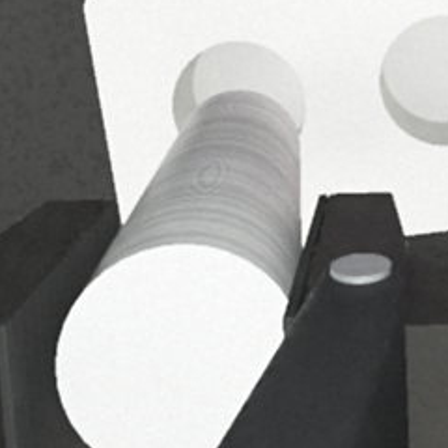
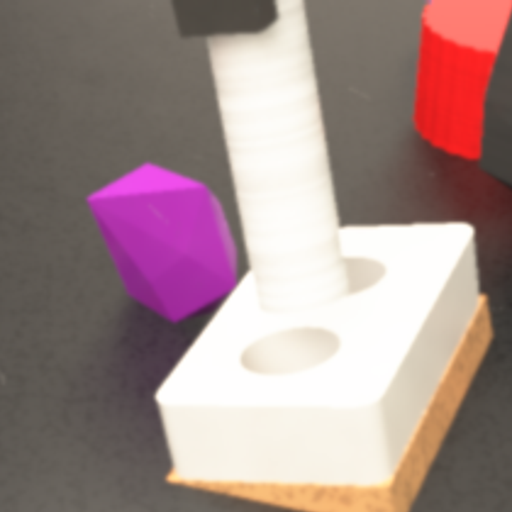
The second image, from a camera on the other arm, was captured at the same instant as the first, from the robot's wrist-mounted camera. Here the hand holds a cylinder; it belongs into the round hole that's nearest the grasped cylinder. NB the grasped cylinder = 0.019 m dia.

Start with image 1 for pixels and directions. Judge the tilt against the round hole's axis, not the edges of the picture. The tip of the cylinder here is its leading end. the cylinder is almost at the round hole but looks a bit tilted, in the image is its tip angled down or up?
its tip is angled down.
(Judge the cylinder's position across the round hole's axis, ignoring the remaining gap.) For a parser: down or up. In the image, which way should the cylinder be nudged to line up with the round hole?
up
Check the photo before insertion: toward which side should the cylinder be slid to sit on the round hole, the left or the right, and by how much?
The left, 1.9 mm
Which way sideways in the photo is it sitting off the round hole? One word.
right
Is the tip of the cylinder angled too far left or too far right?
Too far left
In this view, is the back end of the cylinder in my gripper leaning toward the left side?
No
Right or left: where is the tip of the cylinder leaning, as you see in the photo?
left
